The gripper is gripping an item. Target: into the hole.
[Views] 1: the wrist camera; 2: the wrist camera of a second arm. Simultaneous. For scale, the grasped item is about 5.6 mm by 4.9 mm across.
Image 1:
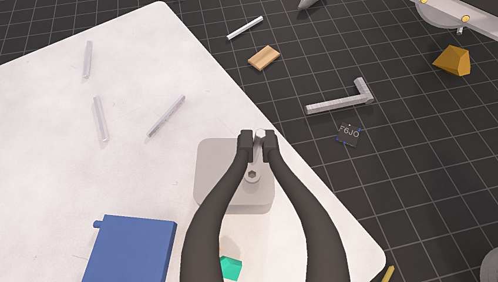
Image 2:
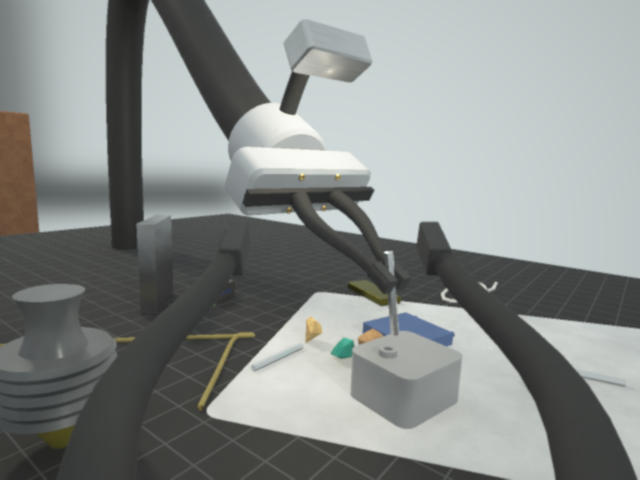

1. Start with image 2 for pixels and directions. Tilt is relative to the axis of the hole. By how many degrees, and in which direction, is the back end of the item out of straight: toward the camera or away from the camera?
2°, away from the camera
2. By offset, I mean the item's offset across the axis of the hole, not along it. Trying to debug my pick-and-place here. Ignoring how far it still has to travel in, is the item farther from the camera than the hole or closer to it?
Closer
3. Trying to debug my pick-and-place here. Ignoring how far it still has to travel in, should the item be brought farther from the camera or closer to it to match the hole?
Farther
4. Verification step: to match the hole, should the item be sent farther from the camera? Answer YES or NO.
YES
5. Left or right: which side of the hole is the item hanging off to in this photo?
right
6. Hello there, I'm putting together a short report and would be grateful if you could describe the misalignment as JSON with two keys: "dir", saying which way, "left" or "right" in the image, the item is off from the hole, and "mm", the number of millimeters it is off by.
{"dir": "right", "mm": 3.7}
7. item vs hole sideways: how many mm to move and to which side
3.7 mm, left
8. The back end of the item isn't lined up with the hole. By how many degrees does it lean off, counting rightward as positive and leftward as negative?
-8°
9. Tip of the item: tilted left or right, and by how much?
Right by 8°
